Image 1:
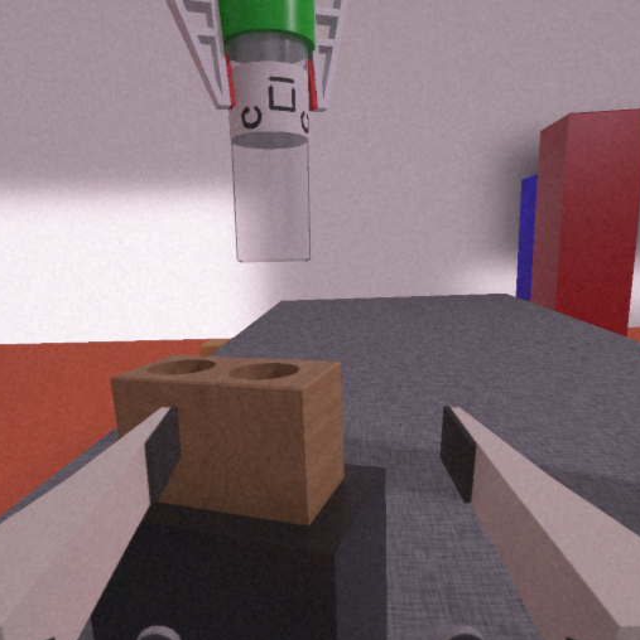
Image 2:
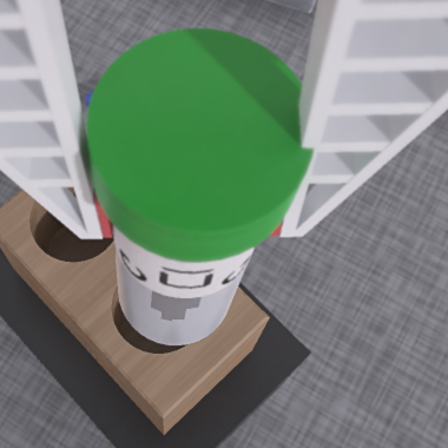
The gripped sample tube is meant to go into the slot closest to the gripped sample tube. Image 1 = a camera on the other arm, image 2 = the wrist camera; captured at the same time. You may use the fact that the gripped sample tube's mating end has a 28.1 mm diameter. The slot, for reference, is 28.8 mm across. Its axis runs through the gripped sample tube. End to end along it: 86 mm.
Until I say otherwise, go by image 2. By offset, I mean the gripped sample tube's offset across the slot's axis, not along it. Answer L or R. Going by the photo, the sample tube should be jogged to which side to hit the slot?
L

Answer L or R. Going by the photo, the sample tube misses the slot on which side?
R

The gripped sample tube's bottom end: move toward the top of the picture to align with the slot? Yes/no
Yes

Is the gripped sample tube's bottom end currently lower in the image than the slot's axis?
Yes

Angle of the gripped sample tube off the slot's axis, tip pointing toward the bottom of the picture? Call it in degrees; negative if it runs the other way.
1

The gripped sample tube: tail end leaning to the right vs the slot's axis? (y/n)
Yes

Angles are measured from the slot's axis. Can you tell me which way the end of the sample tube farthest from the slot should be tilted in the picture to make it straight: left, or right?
Left

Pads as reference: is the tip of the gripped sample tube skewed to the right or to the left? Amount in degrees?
4° left
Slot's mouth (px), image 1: (264, 370)
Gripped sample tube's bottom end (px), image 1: (274, 262)
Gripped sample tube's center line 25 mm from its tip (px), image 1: (271, 192)
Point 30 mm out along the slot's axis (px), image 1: (259, 295)
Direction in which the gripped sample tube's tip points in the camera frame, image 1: [0.02, 0.98, 0.21]
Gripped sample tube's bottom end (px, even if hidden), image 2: (174, 290)
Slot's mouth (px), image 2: (158, 306)
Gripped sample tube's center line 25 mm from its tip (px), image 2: (179, 258)
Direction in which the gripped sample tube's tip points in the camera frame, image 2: [-0.01, 0.37, 0.93]
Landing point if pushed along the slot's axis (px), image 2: (173, 327)
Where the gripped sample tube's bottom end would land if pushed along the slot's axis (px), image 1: (280, 372)

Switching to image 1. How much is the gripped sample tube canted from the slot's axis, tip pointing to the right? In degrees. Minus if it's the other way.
-1

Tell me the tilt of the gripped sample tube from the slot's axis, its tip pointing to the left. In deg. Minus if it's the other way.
1
